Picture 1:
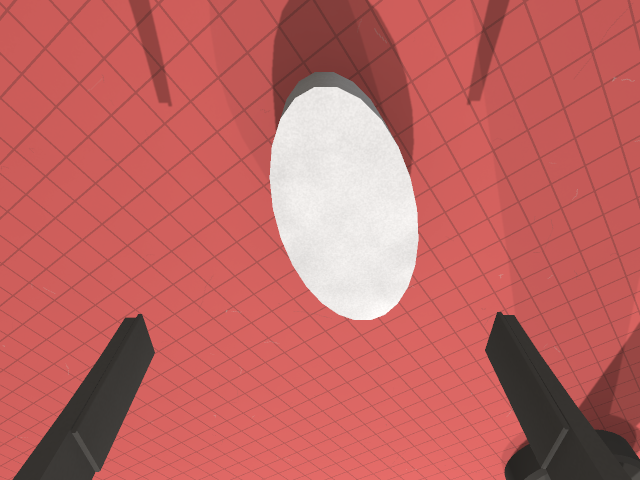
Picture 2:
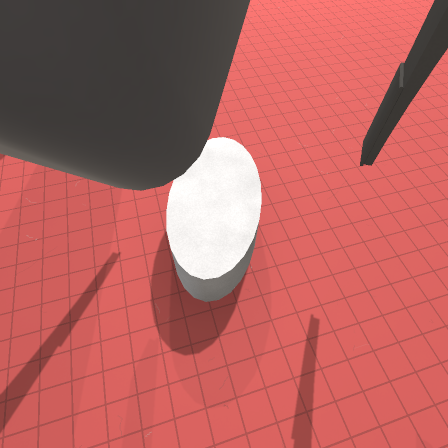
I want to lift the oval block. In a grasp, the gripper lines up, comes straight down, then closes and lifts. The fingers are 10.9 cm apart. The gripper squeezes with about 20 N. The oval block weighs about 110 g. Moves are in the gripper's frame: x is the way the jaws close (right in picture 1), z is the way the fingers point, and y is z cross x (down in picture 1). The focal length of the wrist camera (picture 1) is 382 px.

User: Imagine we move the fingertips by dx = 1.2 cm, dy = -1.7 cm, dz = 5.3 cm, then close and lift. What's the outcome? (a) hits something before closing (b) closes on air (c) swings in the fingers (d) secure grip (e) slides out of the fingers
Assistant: d
